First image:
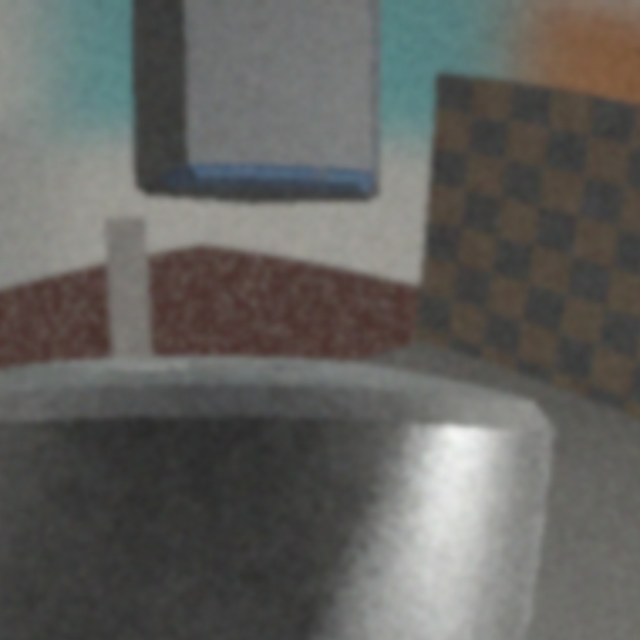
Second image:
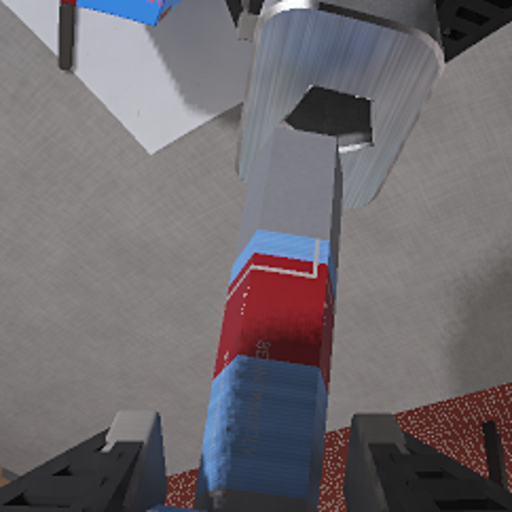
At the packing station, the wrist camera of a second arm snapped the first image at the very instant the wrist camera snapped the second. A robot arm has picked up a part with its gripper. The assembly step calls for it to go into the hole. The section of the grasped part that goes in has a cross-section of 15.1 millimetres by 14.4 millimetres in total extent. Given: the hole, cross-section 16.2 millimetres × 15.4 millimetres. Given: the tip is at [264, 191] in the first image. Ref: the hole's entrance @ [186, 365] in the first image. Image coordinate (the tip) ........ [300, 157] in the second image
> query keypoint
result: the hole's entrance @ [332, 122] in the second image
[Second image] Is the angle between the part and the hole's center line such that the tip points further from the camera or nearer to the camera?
Further

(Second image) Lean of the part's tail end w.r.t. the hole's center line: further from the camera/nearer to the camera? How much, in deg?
Nearer, 2 degrees

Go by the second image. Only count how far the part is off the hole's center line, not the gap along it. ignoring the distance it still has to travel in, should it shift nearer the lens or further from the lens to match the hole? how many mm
further from the lens, 0.8 mm

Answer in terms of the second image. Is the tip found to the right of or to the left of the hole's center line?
Left

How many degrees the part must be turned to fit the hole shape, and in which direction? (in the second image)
3° clockwise

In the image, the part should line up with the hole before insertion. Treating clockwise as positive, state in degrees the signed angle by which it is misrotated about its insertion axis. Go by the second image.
-3°
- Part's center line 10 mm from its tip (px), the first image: [263, 41]
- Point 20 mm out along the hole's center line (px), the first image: [186, 58]
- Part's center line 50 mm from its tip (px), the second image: [263, 457]
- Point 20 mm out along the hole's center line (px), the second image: [323, 204]
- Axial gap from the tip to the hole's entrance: 11.0 mm
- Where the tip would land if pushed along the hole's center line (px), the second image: [307, 116]
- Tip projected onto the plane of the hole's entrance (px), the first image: [262, 366]
